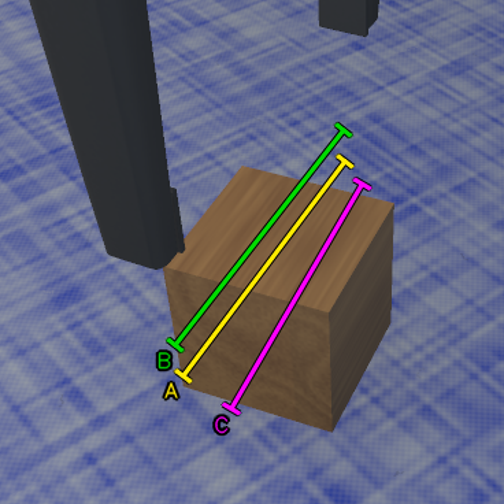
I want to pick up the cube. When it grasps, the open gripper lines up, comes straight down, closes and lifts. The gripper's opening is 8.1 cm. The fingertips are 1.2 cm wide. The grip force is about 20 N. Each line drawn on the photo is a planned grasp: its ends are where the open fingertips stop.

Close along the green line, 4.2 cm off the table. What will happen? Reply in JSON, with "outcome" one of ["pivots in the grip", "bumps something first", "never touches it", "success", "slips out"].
{"outcome": "never touches it"}
